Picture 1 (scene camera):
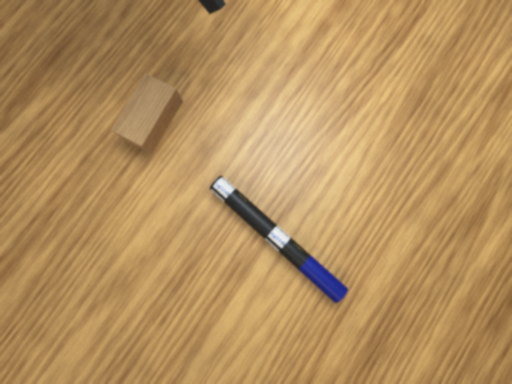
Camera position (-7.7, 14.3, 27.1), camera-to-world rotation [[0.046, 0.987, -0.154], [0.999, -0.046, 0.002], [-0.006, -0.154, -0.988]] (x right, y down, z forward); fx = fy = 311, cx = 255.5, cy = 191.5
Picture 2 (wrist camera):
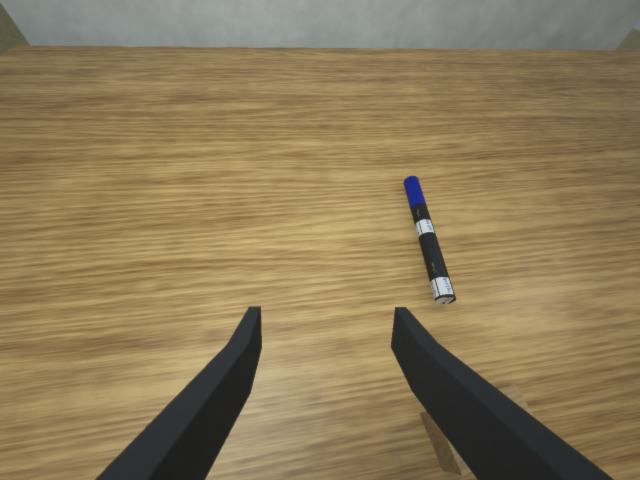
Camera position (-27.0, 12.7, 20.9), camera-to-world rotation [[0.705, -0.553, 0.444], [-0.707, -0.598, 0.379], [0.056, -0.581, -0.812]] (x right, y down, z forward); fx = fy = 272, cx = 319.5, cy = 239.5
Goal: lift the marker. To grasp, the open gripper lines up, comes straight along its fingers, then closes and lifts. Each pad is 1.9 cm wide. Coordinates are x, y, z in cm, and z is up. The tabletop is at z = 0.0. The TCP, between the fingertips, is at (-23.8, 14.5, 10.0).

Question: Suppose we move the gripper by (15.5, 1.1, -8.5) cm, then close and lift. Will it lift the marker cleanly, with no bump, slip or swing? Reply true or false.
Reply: true

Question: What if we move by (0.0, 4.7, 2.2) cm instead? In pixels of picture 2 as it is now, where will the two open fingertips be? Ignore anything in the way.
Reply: (181, 225) and (314, 228)

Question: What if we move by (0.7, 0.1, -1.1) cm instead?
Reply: (275, 322) and (393, 322)
